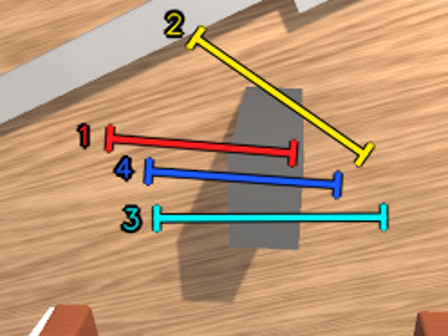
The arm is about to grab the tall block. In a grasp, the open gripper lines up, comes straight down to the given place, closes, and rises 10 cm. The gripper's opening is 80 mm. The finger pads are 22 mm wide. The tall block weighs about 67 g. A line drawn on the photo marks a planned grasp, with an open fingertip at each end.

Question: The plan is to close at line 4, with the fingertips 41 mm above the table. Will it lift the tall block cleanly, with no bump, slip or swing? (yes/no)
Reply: yes
